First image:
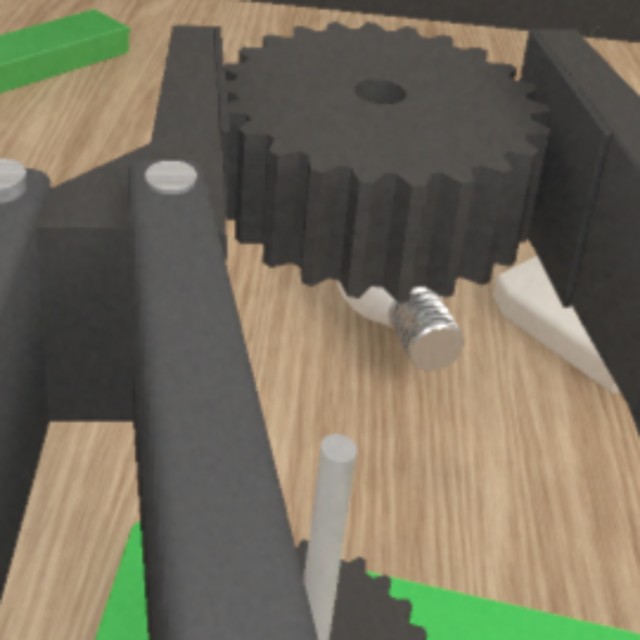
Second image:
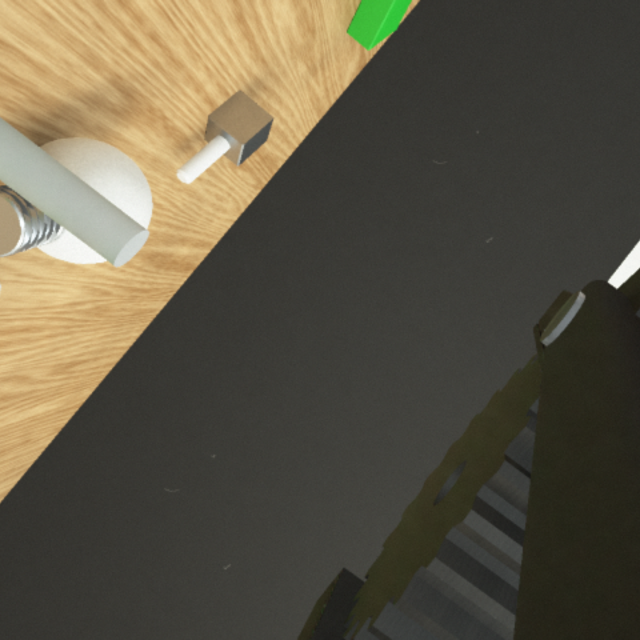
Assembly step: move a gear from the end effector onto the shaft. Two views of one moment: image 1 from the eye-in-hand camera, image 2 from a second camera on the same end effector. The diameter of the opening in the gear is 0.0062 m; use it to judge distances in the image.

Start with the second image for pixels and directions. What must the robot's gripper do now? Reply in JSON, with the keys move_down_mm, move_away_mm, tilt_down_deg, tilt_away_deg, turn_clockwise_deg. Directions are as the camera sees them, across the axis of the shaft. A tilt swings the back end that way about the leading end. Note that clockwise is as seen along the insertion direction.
{"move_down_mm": 0.6, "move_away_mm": 0.5, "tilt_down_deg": 1, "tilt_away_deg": 3, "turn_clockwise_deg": 0}
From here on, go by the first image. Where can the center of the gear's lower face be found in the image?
[368, 195]
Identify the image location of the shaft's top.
[338, 448]
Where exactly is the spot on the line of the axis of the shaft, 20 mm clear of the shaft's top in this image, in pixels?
[354, 338]
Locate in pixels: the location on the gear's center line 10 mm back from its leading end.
[376, 128]
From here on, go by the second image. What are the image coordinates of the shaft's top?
[131, 248]
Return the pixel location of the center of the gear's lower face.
[450, 482]
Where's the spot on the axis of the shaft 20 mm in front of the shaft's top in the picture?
[283, 363]
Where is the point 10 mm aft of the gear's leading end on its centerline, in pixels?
[519, 533]
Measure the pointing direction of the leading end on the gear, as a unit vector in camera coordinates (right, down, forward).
[-0.79, -0.61, -0.09]
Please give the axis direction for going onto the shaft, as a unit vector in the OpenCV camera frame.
[-0.77, -0.62, -0.14]
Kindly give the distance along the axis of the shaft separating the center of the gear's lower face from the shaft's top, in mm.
43
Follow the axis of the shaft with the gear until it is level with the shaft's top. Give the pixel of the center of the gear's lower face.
[135, 243]
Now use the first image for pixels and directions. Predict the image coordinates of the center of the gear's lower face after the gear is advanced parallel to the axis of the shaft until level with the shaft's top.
[333, 449]
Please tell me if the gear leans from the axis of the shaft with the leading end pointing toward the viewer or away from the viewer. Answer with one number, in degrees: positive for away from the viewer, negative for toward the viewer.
3
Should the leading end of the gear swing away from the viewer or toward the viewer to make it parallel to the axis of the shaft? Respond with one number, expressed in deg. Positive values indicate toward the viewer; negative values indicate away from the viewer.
3
